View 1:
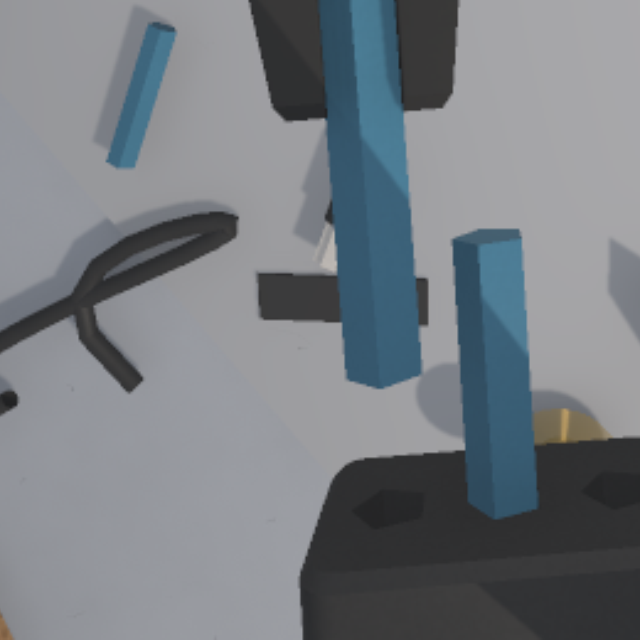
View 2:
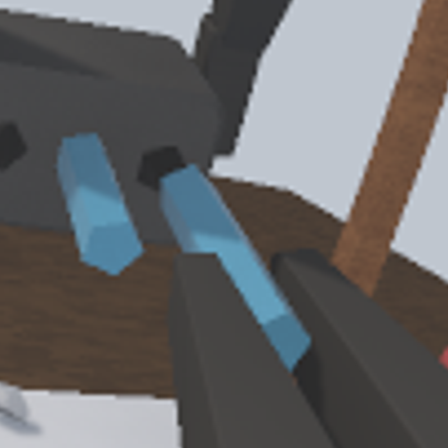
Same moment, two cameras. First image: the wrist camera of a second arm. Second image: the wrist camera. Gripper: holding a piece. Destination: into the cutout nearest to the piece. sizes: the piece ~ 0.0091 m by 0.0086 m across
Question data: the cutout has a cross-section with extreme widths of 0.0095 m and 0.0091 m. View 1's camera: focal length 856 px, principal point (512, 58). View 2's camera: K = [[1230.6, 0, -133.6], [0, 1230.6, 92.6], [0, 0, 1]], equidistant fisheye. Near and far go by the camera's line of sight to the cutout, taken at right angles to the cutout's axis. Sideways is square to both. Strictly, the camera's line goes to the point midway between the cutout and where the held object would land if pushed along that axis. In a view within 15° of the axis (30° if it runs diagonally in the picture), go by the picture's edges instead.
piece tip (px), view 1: (386, 371)
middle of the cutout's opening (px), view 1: (391, 507)
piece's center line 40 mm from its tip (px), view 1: (360, 38)
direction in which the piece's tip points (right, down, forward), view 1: [0.07, 1.00, 0.06]
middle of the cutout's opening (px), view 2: (162, 169)
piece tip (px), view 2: (185, 191)
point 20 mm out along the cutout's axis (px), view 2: (186, 220)
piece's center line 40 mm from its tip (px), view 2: (254, 310)
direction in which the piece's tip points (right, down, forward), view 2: [0.01, -0.31, 0.95]
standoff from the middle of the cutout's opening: 18.6 mm
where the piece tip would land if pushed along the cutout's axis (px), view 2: (162, 145)
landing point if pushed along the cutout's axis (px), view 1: (395, 526)

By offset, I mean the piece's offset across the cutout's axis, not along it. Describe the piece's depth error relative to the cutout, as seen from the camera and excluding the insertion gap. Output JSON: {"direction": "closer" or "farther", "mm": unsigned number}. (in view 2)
{"direction": "closer", "mm": 4.0}

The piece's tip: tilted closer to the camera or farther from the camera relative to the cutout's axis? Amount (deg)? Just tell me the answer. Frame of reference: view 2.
farther, 2 deg

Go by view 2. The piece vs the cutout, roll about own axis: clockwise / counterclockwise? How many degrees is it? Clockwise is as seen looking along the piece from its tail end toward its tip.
counterclockwise, 16 deg

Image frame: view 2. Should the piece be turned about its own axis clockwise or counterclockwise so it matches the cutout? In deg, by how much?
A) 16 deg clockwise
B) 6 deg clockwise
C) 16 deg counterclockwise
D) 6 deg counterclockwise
A
